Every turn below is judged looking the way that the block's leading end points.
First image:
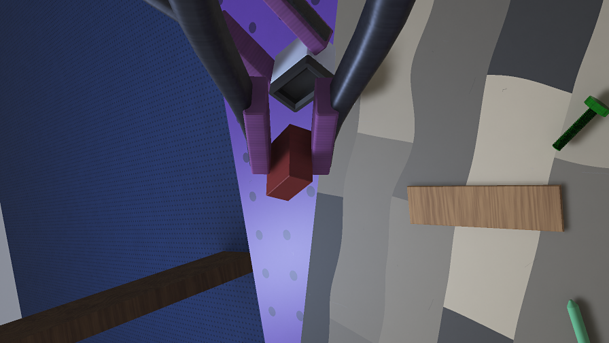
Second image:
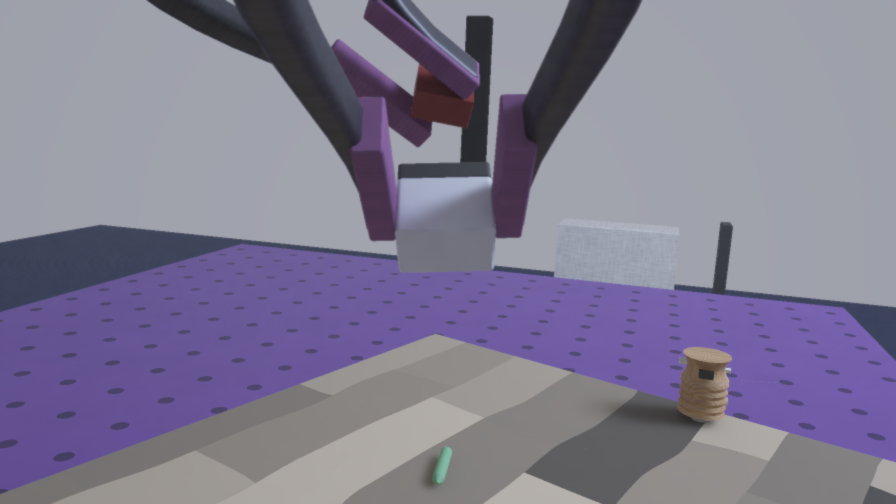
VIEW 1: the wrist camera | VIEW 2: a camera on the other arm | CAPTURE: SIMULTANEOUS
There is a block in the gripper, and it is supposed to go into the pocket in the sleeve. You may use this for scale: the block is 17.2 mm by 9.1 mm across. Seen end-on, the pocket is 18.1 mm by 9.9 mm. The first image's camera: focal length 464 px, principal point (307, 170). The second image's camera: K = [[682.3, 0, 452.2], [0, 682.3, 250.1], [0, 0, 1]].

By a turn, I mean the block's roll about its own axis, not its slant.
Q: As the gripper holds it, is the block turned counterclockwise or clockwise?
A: clockwise
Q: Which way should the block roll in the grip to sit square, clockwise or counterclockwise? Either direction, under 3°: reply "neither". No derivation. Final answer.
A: counterclockwise
